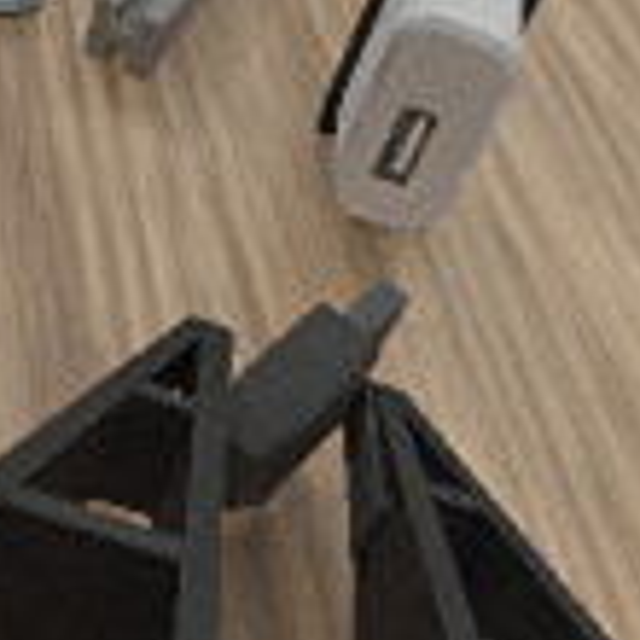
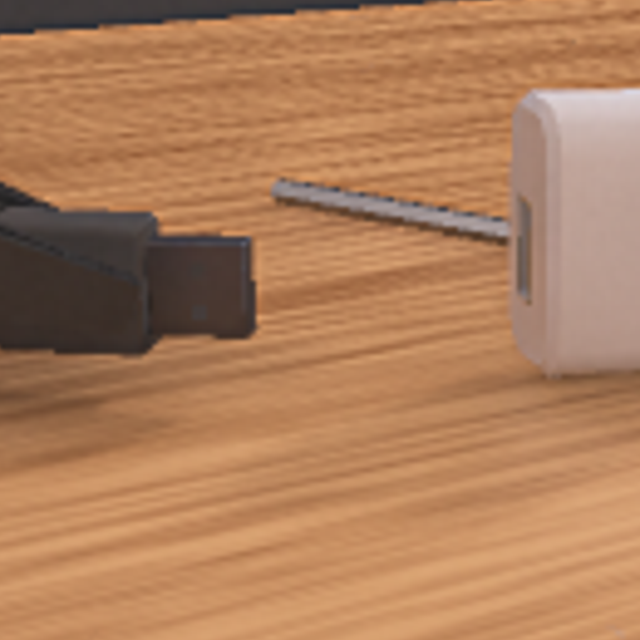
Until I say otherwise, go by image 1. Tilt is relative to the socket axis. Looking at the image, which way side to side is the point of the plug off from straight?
Right

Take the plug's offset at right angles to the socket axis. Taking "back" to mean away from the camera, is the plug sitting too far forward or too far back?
too far back

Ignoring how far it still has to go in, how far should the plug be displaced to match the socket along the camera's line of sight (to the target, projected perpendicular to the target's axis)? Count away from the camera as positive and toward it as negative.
-3 mm

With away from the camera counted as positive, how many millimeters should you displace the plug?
-3 mm

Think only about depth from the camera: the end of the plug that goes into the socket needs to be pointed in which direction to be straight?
Toward the camera
